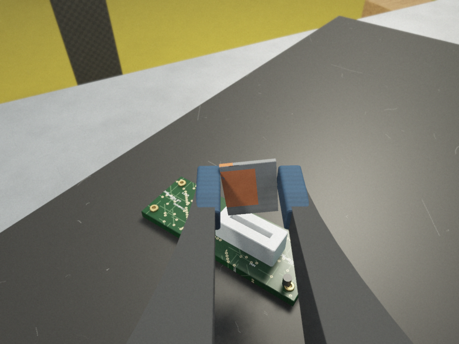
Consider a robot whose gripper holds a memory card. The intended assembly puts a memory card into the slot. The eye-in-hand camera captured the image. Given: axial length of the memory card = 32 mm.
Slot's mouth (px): (250, 225)
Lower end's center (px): (252, 211)
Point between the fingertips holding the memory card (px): (248, 174)
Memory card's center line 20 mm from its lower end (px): (249, 182)
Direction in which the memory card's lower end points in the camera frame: [0.12, 0.72, 0.68]
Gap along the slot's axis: 18.2 mm
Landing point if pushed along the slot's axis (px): (251, 235)
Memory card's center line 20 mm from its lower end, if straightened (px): (254, 182)
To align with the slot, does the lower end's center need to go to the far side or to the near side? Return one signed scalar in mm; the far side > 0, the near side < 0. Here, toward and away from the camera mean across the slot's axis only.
6.4
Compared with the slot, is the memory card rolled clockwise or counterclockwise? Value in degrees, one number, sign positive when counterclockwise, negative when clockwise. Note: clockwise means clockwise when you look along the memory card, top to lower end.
36
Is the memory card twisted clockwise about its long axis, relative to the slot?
No
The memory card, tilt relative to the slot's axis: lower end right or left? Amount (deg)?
6° right
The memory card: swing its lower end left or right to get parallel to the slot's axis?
Left
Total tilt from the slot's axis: 6°
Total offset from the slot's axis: 6.5 mm
